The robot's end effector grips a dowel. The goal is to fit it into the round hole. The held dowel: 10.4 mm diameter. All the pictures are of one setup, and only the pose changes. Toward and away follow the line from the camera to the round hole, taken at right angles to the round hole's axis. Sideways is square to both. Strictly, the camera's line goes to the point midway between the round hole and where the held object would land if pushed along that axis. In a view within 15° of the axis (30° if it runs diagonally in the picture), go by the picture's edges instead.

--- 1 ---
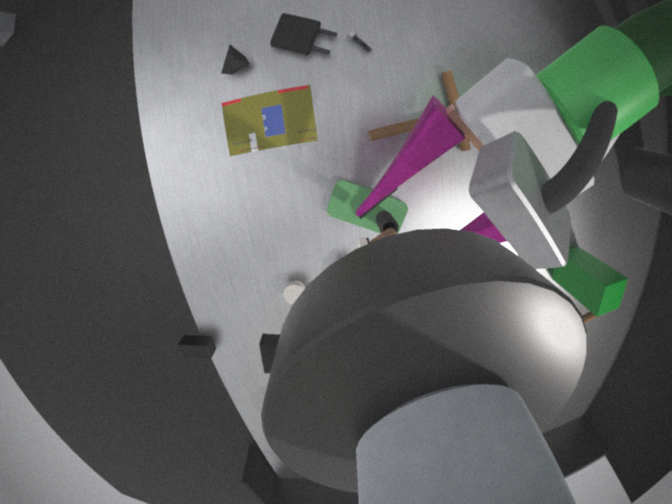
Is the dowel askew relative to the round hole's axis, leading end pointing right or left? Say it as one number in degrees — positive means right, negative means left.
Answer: 7
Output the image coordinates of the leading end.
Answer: [390, 234]

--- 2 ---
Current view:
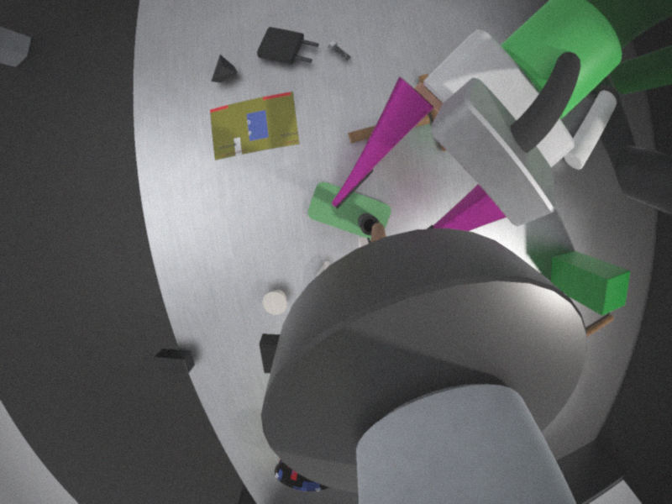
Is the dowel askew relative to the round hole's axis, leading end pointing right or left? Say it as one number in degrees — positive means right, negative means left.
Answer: 8
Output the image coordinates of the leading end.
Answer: [378, 229]

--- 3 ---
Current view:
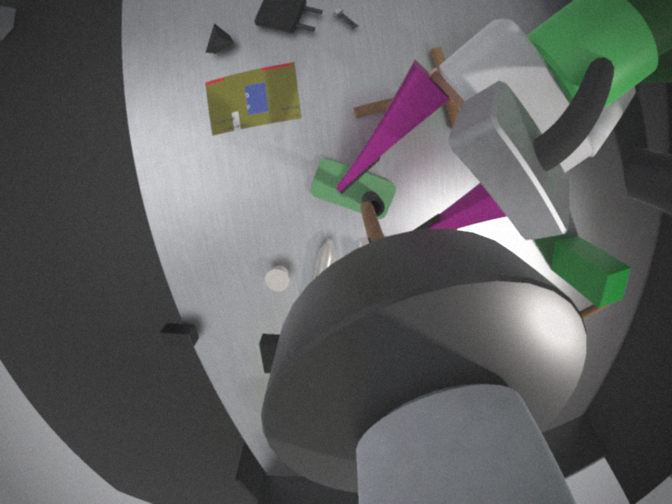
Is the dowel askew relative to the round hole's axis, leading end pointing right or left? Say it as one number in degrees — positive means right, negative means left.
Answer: 0
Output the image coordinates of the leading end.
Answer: [366, 207]
